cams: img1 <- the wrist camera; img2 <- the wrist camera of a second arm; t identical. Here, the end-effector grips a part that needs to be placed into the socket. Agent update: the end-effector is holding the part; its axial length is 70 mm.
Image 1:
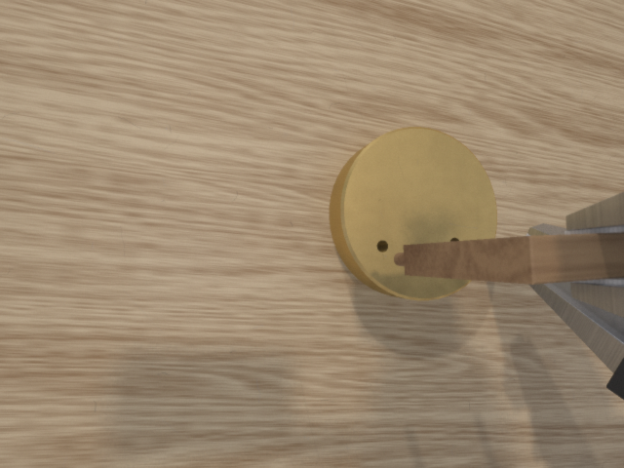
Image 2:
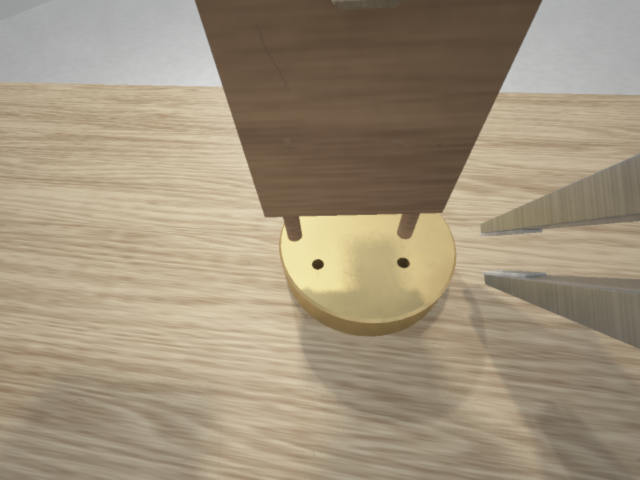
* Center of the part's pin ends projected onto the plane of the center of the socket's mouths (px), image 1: (408, 257)
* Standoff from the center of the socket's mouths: 26.7 mm
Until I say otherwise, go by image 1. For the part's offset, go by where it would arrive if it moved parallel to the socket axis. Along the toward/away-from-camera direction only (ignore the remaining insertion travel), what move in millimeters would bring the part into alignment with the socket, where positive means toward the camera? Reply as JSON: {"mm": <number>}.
{"mm": -6.0}
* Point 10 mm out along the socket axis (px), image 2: (362, 250)
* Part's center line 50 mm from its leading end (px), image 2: (360, 66)
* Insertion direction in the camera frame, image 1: [-0.27, 0.06, 0.96]
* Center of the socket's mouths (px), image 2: (360, 263)
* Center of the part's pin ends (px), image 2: (349, 235)
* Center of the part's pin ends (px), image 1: (442, 257)
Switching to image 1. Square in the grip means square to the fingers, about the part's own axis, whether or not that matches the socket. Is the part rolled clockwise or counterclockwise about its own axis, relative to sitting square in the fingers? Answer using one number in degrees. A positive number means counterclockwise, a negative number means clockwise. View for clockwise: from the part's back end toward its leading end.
0.0
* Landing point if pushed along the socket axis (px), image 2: (346, 275)
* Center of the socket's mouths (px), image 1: (419, 244)
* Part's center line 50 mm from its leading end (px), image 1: (548, 255)
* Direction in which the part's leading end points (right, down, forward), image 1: [-0.27, 0.06, 0.96]
